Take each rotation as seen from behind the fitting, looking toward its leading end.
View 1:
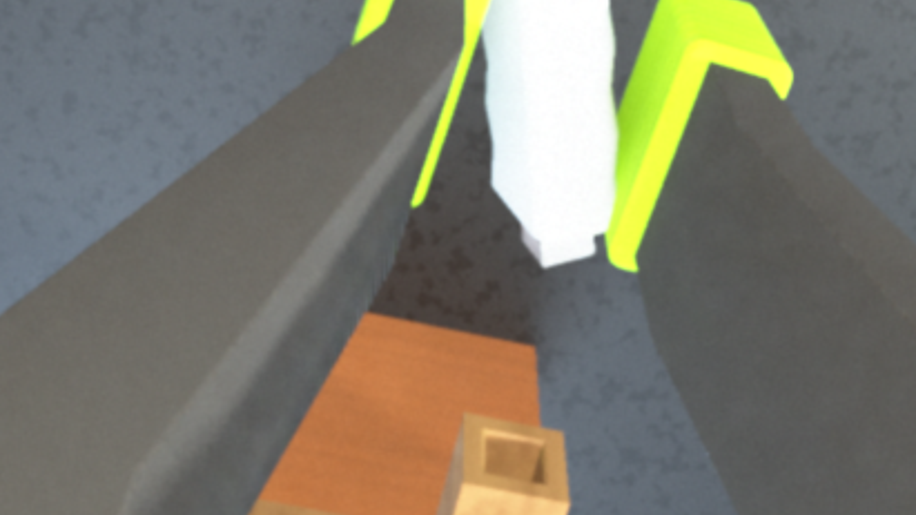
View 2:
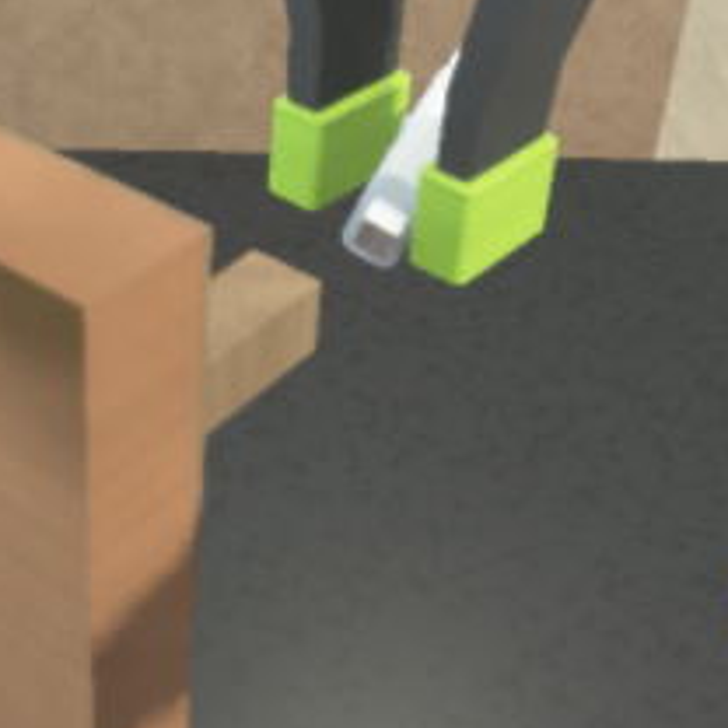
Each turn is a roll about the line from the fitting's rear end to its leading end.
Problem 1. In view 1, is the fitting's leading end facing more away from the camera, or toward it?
away

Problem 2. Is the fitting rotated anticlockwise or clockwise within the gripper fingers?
anticlockwise
